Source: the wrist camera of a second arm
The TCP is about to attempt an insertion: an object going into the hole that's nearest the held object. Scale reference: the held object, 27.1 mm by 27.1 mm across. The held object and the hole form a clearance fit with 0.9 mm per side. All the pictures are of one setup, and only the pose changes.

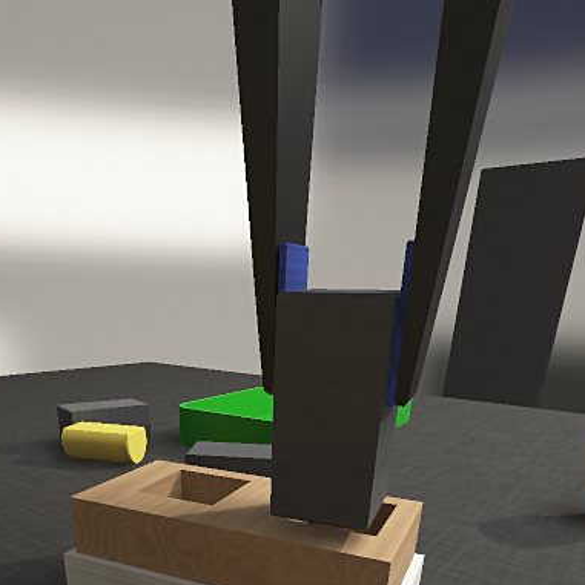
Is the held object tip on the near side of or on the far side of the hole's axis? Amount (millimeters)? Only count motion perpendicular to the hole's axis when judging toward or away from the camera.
Near side, 9 mm

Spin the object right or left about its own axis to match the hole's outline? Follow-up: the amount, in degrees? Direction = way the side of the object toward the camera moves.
Left, 2.0 degrees

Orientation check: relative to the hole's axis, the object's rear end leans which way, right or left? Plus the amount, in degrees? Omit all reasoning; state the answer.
Left, 0.6 degrees

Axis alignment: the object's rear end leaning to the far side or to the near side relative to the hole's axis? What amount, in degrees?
Near side, 2.5 degrees
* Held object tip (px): [330, 507]
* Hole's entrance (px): [340, 511]

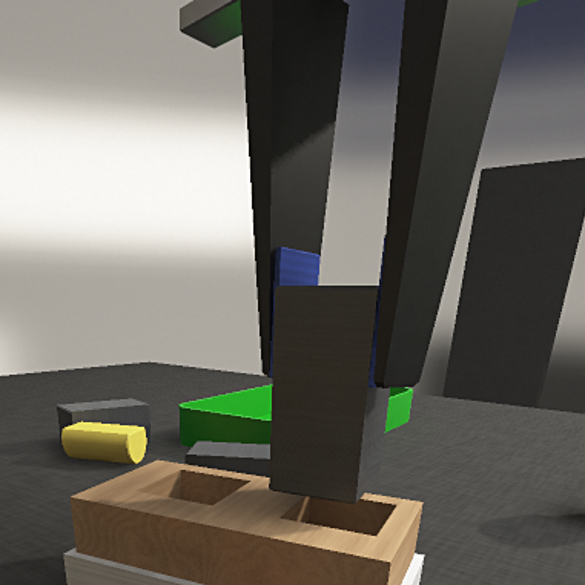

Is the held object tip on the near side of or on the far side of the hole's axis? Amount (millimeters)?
Far side, 7 mm

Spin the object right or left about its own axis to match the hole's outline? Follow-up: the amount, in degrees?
Right, 1.5 degrees

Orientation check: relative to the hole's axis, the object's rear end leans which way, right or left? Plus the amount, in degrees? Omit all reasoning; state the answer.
Left, 0.6 degrees

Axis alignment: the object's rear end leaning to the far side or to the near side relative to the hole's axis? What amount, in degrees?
Near side, 0.3 degrees
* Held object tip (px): [325, 485]
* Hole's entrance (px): [340, 511]

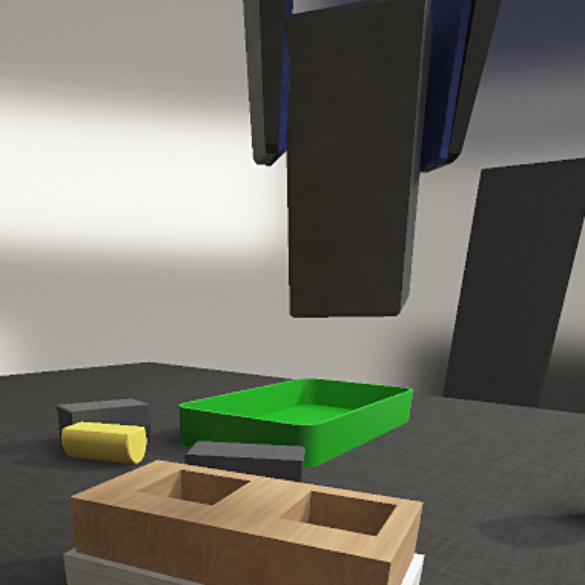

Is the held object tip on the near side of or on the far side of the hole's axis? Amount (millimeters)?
Far side, 1 mm

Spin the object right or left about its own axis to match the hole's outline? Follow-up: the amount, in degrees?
Left, 6.6 degrees

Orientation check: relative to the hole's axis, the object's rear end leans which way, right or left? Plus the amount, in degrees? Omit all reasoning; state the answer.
Left, 3.6 degrees

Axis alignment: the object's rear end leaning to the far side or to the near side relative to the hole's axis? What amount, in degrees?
Near side, 8.3 degrees
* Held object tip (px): [351, 308]
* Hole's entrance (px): [340, 511]

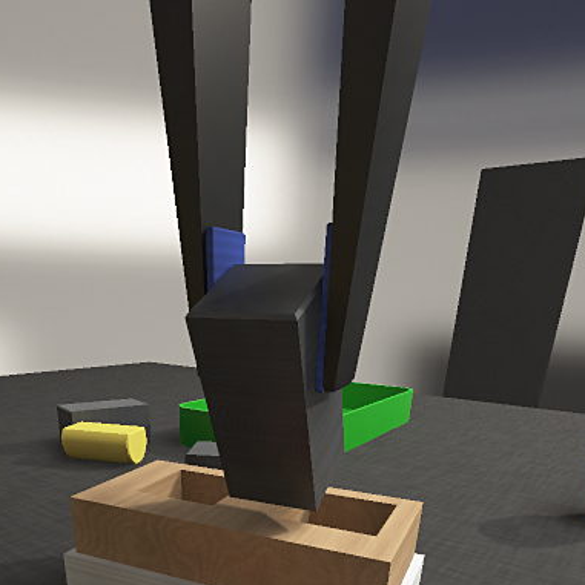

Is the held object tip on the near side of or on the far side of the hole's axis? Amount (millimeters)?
0 mm

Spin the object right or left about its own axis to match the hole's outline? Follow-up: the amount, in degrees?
0.0 degrees

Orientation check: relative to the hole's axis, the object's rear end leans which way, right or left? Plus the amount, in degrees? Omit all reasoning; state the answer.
Left, 7.6 degrees

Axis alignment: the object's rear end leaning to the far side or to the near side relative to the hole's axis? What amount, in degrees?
Near side, 23.8 degrees
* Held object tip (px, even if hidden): [288, 476]
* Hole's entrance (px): [340, 511]

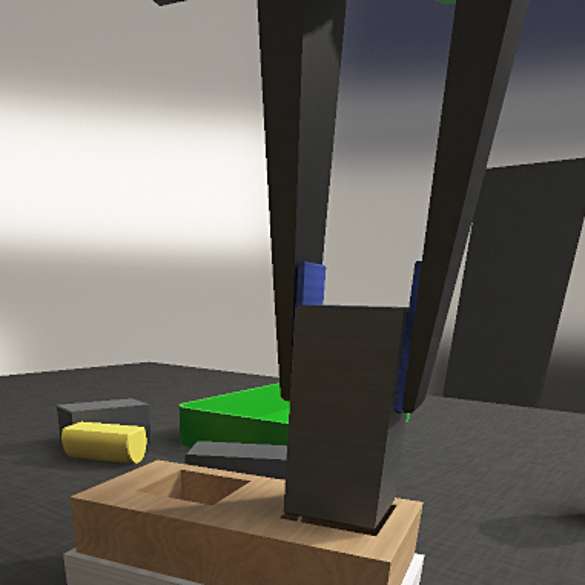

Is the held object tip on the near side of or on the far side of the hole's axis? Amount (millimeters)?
0 mm

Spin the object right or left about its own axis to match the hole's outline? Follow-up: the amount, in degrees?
0.0 degrees

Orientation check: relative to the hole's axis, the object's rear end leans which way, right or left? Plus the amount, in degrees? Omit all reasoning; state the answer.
0.0 degrees

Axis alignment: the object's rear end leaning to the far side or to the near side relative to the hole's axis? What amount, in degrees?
0.0 degrees
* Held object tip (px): [340, 508]
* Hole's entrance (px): [340, 511]

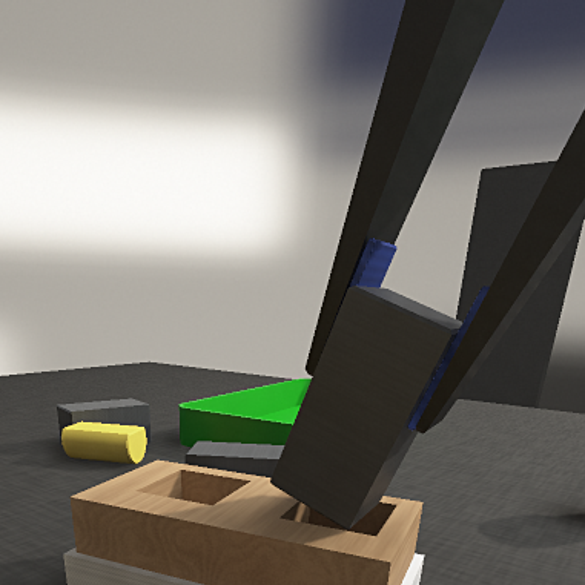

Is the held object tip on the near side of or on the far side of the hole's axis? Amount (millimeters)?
Far side, 1 mm

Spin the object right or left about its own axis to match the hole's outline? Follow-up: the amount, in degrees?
Right, 5.4 degrees

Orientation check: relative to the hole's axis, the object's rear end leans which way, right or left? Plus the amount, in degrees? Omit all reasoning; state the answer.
Right, 18.7 degrees

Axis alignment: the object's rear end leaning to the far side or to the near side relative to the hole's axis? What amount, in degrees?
Near side, 7.2 degrees
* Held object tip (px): [325, 495]
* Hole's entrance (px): [340, 511]

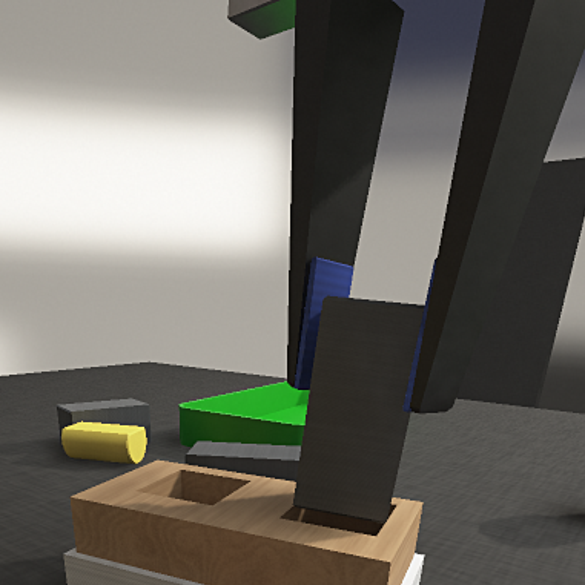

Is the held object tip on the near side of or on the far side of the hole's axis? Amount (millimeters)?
Far side, 2 mm

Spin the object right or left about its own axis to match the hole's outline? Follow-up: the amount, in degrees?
Left, 9.1 degrees

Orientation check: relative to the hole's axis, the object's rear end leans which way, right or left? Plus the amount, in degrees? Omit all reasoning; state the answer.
Right, 4.2 degrees

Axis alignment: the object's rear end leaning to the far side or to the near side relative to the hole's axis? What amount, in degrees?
Far side, 3.1 degrees
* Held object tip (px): [343, 503]
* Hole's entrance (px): [340, 511]

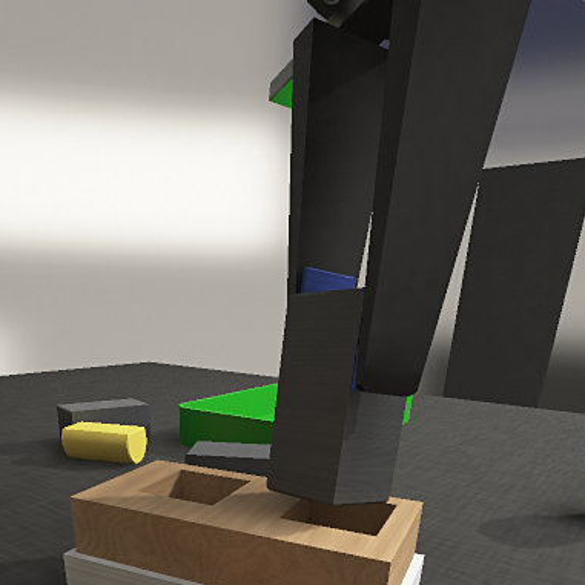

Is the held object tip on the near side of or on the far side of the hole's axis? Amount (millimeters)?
Far side, 3 mm

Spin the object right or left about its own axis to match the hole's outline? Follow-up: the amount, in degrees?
Right, 23.8 degrees

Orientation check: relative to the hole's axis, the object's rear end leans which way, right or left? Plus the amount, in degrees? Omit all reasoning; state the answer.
Right, 2.9 degrees

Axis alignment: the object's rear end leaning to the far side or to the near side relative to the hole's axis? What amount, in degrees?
Far side, 10.3 degrees
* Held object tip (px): [326, 496]
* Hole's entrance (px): [340, 511]
